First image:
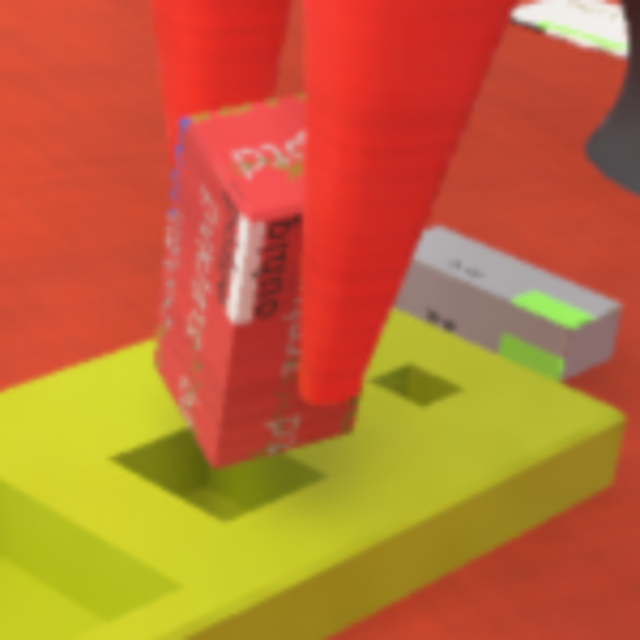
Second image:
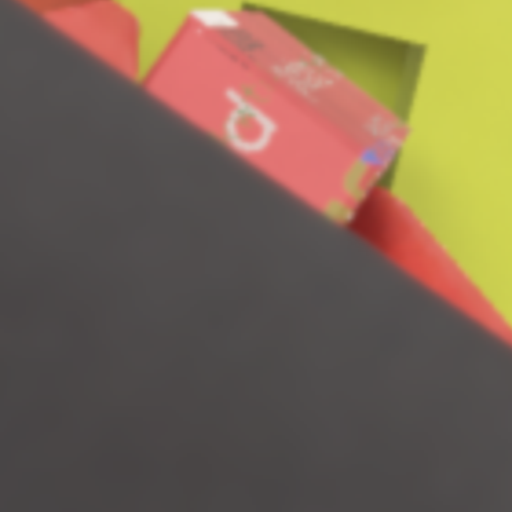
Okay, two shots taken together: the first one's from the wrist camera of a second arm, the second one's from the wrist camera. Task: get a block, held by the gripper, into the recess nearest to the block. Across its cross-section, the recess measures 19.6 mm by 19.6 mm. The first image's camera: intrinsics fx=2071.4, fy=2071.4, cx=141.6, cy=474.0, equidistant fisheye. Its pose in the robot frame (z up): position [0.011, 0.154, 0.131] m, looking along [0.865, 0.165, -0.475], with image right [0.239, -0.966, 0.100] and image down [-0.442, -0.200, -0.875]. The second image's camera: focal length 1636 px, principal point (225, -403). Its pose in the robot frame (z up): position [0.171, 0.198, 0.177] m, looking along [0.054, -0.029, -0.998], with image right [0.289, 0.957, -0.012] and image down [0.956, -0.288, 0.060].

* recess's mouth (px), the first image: (219, 467)
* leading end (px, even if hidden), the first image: (251, 402)
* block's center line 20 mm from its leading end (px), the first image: (270, 280)
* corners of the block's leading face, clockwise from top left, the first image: (160, 371), (284, 341), (343, 434), (216, 468)
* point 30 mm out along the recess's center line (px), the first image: (248, 242)
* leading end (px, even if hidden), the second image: (281, 147)
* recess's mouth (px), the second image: (312, 113)
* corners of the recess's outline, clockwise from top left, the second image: (242, 1), (427, 45), (382, 225), (198, 181)
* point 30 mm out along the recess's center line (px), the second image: (327, 246)
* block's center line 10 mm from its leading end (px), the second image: (267, 155)
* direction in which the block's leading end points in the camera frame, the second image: [0.16, 0.24, 0.96]
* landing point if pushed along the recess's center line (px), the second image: (279, 107)
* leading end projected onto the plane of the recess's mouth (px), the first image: (240, 478)
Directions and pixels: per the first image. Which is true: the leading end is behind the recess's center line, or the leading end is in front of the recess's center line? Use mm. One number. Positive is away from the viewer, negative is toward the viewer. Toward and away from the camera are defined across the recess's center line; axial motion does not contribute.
-2.0
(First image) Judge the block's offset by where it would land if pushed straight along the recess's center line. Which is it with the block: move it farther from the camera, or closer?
Move it farther from the camera, 2.0 mm.
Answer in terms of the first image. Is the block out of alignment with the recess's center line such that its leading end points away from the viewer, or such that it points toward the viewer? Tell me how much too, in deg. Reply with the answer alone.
20 deg away
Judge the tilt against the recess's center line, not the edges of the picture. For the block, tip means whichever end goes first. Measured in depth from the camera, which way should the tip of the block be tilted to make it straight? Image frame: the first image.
Toward the camera
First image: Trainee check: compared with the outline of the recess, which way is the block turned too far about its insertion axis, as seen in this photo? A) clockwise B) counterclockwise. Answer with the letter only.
A
